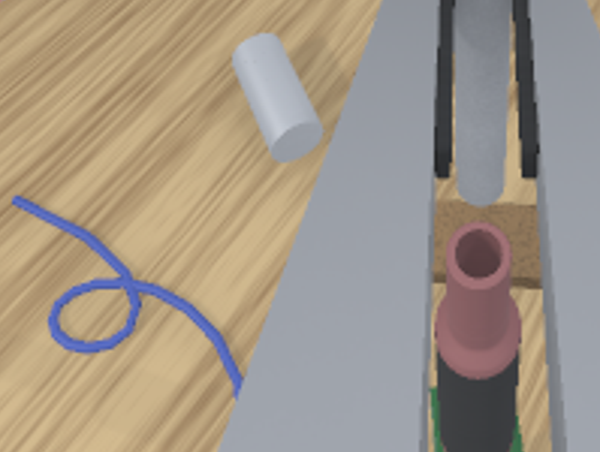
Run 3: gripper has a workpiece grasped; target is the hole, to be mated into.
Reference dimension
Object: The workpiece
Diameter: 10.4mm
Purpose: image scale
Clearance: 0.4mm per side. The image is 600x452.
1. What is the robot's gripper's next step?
It's lined up and straight, so push it straight in.
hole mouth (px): (478, 253)
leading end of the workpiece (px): (480, 182)
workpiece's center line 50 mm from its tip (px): (482, 31)
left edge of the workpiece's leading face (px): (456, 181)
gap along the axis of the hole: 29.8 mm
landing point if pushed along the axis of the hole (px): (479, 252)
